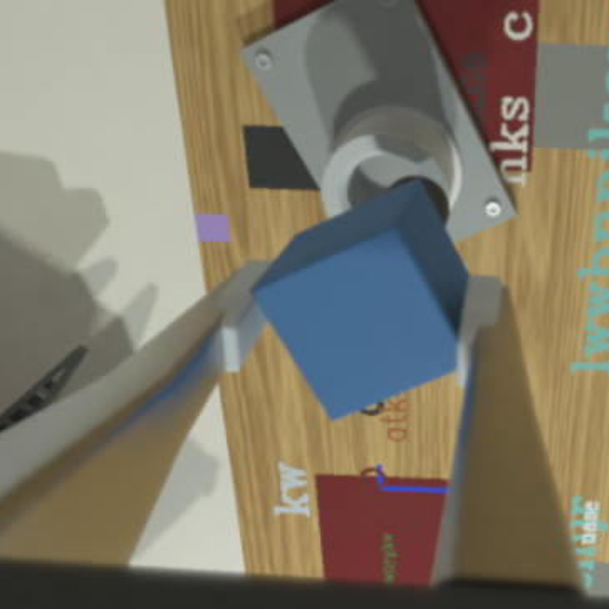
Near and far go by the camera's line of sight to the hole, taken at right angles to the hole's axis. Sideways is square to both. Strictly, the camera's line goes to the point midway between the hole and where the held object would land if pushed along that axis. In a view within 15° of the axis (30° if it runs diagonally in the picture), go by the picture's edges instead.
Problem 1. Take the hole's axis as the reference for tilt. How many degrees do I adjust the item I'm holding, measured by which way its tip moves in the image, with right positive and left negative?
-2°

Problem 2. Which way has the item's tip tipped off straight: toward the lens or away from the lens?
Away from the lens, by 3°.

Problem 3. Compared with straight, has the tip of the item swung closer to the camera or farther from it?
farther

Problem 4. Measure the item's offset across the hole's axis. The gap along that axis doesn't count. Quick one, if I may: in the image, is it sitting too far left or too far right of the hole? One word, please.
right

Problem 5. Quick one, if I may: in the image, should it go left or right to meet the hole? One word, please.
left

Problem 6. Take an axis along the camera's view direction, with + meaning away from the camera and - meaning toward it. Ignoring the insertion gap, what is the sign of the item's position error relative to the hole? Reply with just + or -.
-

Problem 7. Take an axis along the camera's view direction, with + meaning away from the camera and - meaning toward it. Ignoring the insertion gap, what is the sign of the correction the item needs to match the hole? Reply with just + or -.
+
